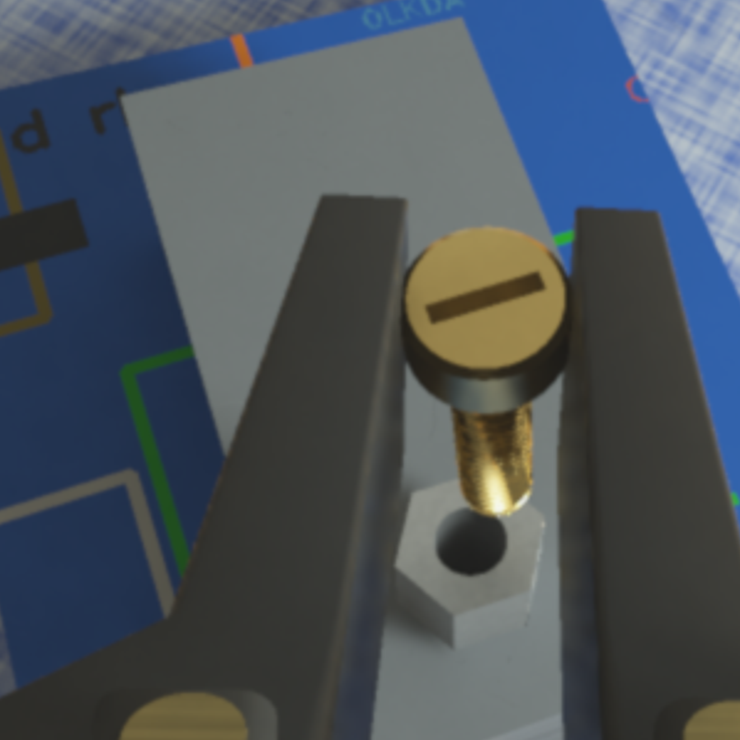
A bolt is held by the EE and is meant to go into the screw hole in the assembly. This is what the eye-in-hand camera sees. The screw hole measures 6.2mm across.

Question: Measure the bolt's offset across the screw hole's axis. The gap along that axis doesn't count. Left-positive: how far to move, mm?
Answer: 1.8 mm
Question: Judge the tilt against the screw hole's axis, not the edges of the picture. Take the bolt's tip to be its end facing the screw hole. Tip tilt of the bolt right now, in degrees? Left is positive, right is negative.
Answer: -3°
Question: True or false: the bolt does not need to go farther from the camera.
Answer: True
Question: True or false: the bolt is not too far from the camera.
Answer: False
